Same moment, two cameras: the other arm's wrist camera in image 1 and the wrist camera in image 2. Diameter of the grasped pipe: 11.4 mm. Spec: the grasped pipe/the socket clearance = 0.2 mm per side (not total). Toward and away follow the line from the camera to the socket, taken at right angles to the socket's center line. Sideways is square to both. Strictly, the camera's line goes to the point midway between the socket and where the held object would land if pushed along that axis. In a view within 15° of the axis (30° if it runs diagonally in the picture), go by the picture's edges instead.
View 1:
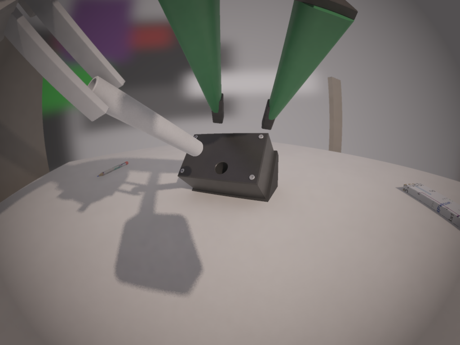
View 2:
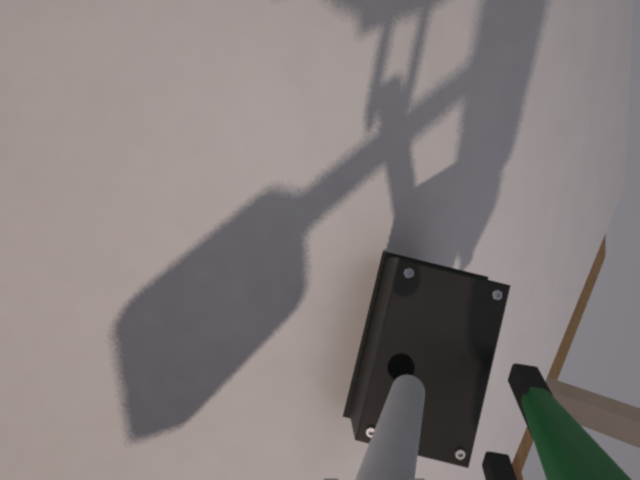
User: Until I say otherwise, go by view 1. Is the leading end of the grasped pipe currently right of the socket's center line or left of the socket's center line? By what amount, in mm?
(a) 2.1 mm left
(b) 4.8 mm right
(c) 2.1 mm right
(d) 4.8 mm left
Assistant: d

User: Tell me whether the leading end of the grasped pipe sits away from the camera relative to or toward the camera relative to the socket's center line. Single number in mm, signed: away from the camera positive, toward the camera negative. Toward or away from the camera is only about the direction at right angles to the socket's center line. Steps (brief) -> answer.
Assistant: View 1: tip at (195, 148), socket at (221, 167)
View 2: tip at (408, 391), socket at (401, 367)
Let g be the gap along the axis, d the offset away from view 1's camera, and s the offset to the right in view 1
s ≈ -4.8 mm
In view 1 it looks 21.5 mm out along the axis: 0.61 g + 0.79 d + 0.02 s = 21.5
In view 2 it looks -3.2 mm across the axis (right is positive): 1.0 d + 0.03 s = -3.2
Solving: g = 39.4 mm, d = -3.1 mm
=> -3.1

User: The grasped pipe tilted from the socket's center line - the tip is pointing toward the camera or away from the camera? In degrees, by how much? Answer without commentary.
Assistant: 12° away
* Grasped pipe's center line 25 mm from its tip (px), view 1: (174, 135)
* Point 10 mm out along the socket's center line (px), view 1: (216, 162)
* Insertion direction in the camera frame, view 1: [0.36, 0.44, 0.82]
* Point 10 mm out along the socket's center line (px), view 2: (406, 373)
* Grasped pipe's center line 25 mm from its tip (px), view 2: (401, 416)
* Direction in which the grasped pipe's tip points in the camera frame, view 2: [0.27, 0.04, 0.96]
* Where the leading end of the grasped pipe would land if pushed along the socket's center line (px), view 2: (389, 363)
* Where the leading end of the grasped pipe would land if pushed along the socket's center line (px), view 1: (218, 173)
